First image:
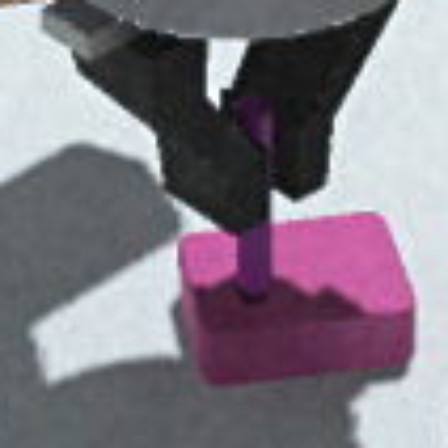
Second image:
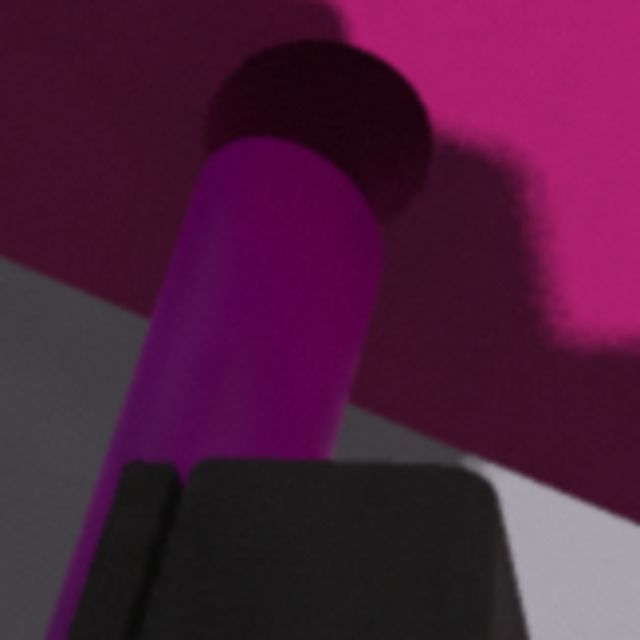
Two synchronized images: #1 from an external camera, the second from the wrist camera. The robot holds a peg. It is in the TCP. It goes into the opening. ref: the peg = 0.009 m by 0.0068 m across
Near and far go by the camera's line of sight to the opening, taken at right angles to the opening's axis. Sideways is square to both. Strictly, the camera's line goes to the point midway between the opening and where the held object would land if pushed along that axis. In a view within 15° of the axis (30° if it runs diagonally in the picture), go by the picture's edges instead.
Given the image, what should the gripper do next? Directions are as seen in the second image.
Twist the peg 32° clockwise, as seen from its back end. Shift the peg 0.2 cm towards the camera. Then guide it straight in.
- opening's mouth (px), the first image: (252, 289)
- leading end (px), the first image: (254, 283)
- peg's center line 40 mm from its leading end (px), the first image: (252, 133)
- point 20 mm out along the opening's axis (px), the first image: (251, 216)
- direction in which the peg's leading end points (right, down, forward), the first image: [0.06, 0.80, 0.60]
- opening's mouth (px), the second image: (319, 145)
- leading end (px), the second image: (292, 225)
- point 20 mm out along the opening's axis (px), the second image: (200, 543)
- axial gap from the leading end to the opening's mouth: 0.3 cm
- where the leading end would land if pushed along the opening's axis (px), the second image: (307, 174)
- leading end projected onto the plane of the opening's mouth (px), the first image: (255, 294)
